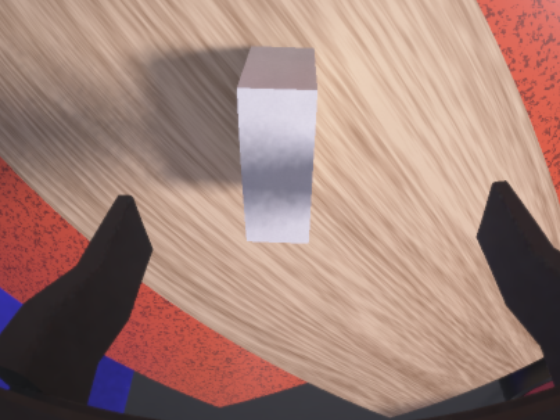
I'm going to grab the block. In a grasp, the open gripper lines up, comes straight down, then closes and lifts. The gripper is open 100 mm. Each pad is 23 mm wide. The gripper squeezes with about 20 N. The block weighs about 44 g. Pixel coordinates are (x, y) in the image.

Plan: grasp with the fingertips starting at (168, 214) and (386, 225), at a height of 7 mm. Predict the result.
The fingers miss it, and close on air.
